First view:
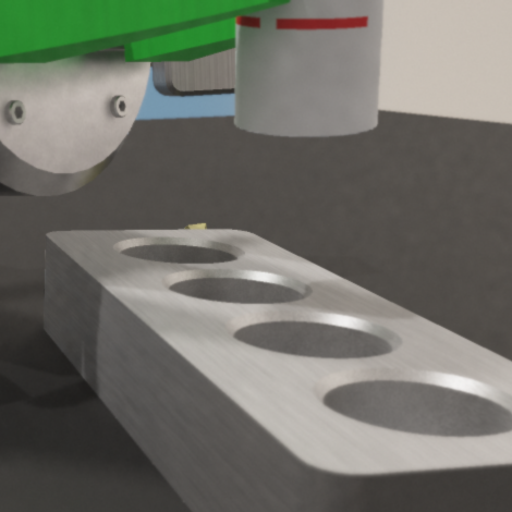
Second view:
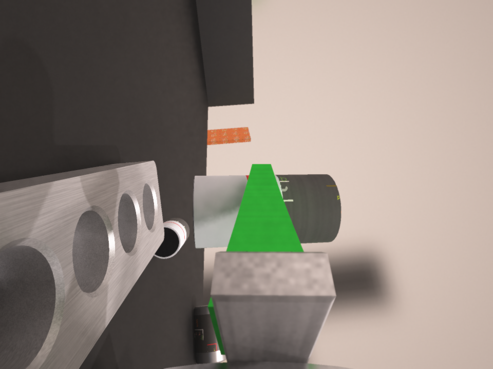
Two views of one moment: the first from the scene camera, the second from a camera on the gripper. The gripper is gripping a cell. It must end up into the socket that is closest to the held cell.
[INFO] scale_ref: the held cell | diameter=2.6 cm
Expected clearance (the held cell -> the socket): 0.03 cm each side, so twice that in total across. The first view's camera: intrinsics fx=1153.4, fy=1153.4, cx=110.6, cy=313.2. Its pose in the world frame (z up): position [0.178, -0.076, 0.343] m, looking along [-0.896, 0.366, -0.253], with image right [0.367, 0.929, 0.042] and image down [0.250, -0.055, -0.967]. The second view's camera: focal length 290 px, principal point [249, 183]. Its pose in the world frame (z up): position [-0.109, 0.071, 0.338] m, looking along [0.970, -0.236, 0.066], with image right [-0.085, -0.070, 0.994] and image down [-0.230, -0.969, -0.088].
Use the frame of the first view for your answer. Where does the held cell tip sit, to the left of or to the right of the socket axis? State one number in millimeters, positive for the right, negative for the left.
+10.6
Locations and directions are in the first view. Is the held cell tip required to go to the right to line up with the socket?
no
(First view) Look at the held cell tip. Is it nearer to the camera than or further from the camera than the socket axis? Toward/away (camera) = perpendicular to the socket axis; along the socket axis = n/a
nearer
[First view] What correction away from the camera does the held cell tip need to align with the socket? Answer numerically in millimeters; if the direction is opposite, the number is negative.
+3.9
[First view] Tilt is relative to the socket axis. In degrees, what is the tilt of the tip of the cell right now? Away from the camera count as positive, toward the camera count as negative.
+5°
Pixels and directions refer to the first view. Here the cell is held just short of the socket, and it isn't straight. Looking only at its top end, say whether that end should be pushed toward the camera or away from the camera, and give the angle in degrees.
Away from the camera, 5°
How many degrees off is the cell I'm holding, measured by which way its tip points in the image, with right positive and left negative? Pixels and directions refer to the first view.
3°
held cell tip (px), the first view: [305, 125]
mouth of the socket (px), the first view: [236, 285]
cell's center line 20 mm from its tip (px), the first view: [309, 13]
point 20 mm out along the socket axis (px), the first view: [243, 184]
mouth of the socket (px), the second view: [96, 249]
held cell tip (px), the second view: [194, 211]
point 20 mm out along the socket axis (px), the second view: [158, 243]
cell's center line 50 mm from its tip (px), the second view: [326, 207]
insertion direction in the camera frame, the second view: [-0.99, 0.09, -0.07]
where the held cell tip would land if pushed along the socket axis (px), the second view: [103, 220]
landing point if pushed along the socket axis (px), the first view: [290, 294]
